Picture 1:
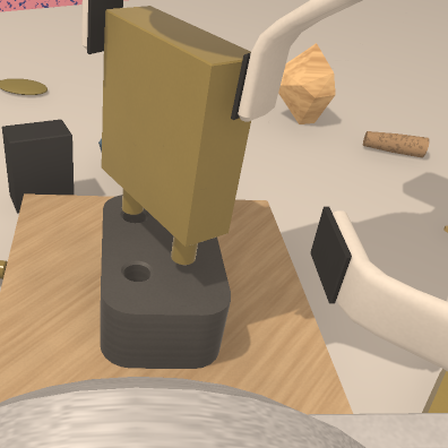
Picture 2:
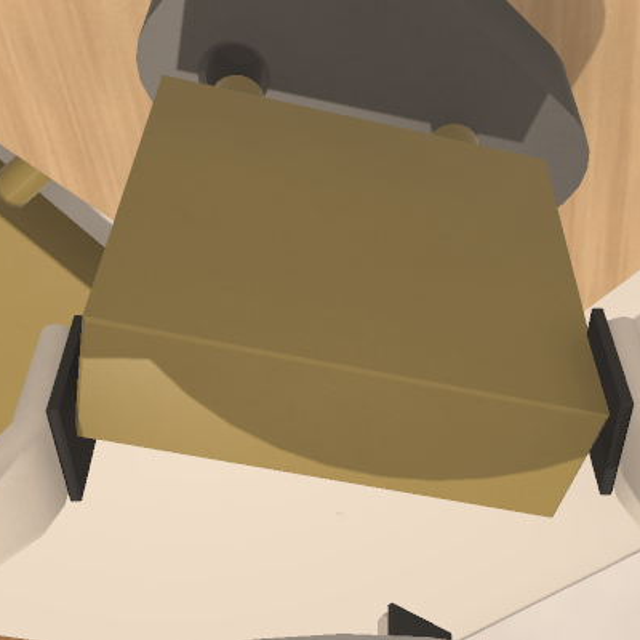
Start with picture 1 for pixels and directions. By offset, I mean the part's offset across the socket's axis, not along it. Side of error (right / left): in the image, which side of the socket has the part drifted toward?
Right
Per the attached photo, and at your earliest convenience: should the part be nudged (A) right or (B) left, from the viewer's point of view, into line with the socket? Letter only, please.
B
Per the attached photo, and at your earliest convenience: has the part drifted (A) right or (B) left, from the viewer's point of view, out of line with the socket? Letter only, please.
A
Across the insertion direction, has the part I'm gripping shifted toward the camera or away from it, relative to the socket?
It has shifted away from the camera.
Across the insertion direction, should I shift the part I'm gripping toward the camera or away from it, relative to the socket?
I should shift it toward the camera.
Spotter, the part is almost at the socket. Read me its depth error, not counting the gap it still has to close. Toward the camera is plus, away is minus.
-1 mm
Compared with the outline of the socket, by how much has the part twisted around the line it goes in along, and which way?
Anticlockwise, 29°.
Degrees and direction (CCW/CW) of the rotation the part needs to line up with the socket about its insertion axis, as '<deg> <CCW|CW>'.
29 CW
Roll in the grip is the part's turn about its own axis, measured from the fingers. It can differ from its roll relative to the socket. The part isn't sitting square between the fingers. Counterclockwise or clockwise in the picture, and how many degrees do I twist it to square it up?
Counterclockwise, 13°
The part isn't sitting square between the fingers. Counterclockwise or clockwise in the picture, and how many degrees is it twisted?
Clockwise, 13°
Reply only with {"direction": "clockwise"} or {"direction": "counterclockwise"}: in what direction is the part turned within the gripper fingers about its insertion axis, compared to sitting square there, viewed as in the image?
{"direction": "clockwise"}
